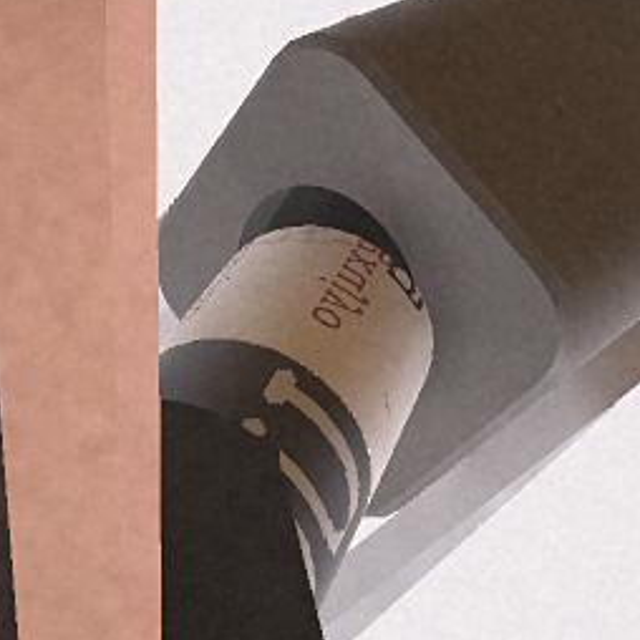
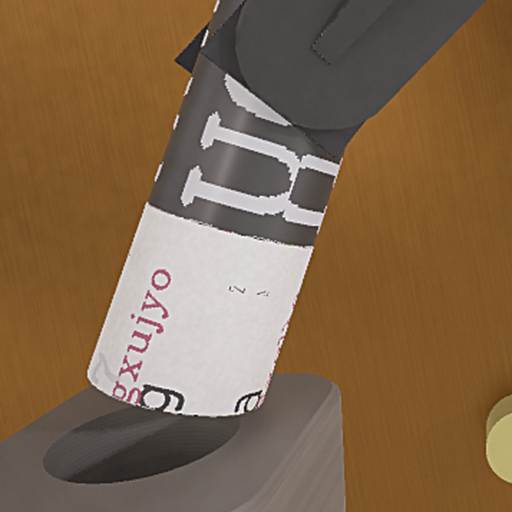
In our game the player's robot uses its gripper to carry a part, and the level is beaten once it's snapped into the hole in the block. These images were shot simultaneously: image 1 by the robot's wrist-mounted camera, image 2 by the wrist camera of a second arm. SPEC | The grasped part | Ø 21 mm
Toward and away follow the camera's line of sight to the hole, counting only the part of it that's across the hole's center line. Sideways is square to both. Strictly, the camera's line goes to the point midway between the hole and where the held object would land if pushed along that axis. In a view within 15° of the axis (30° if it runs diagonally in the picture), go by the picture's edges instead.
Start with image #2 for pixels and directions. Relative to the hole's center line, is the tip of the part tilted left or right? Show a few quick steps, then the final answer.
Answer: Tip at (179, 387)
30 mm back along its center line: (253, 168)
If it were straight, that would be at (161, 158)
The difference has a component of 91.5 px right
At about 8.61 px/mm, that's 91.5 / 8.61 = 10.6 mm
Its tail end leans asin(10.6 / 30) = 21° that way, so its tip points left
Final answer: Left
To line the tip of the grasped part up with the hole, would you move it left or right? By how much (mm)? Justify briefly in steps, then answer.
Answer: Tip at (179, 387), hole at (148, 435)
Gap along the axis ≈ 5.6 mm
Pushed straight in, it lands at (182, 427)
Its miss has a component of 34.7 px right
Scale that way ≈ 8.99 px/mm
Offset = 34.7 / 8.99 = 3.9 mm
Final answer: 3.9 mm left
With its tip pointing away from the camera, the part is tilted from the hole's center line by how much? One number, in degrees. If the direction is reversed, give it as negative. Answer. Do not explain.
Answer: -2
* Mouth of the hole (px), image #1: (324, 294)
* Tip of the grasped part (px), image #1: (320, 329)
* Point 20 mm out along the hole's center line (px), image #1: (184, 374)
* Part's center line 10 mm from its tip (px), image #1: (288, 382)
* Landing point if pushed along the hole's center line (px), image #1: (356, 308)
